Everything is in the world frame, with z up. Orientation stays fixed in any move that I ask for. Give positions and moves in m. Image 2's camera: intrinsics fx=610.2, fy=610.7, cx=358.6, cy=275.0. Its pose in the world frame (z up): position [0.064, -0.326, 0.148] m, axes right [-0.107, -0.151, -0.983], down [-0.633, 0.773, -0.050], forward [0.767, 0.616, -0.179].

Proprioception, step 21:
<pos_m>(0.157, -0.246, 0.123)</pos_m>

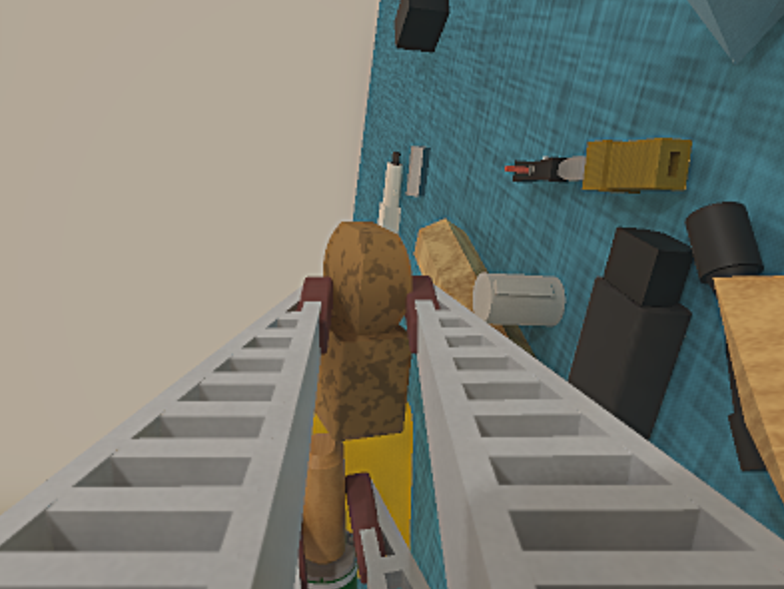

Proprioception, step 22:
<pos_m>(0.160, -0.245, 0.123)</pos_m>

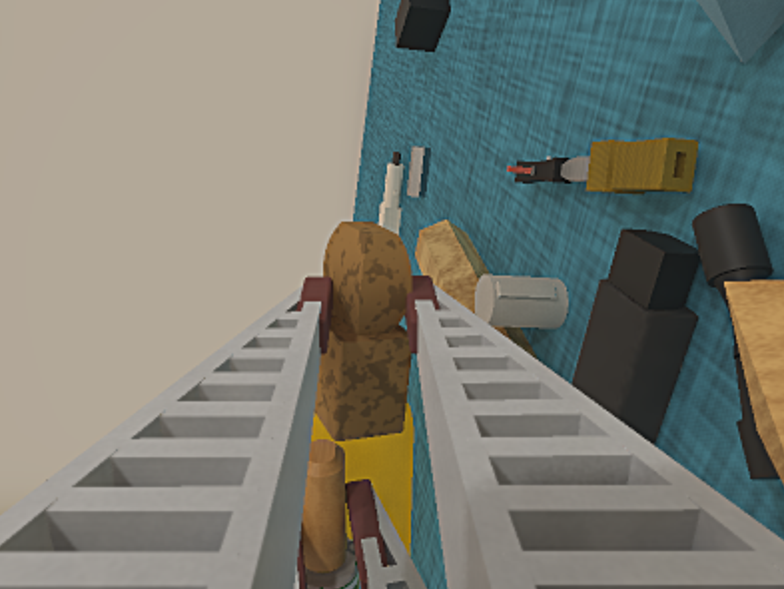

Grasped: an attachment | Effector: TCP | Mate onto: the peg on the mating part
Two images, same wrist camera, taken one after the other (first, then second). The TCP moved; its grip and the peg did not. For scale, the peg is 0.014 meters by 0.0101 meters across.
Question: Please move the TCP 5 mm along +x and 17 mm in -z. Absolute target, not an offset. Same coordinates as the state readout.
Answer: (0.165, -0.245, 0.106)

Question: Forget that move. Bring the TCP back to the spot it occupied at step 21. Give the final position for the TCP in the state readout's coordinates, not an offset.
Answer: (0.157, -0.246, 0.123)
